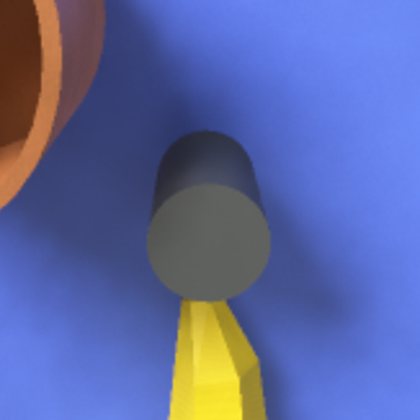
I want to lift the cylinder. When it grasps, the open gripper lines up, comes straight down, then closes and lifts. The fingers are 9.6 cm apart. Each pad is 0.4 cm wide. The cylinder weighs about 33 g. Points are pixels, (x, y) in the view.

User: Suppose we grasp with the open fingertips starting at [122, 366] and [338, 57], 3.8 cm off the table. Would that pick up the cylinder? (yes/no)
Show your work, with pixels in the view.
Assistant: Way in: clear.
The fingers overlap it by 1.9 cm from their tips.
Width at the pads: 2.7 cm
Once gripped, the pads press on it about 10° from head-on.
Weight: about 33 g
Center of mass: [207, 208], 0.4 cm horizontally from the middle of where it's gripped
The pads can hold that.
Answer: yes
